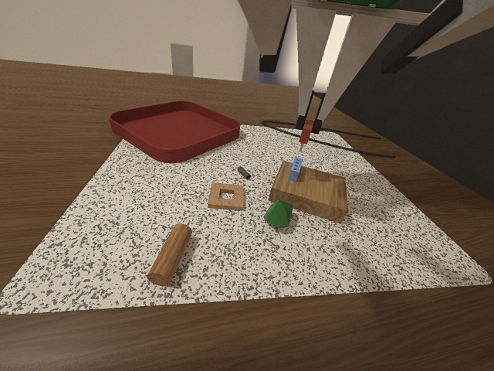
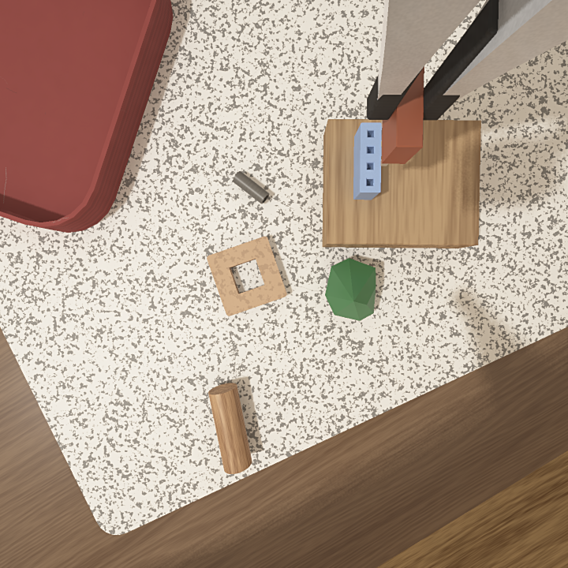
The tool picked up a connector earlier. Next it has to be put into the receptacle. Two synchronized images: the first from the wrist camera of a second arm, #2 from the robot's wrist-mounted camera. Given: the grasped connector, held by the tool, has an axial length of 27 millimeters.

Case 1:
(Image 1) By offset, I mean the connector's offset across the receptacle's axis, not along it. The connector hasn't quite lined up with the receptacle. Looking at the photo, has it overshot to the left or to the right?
It has overshot to the left.

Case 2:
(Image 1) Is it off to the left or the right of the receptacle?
left

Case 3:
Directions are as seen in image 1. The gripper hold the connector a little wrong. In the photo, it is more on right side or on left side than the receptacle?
Left side
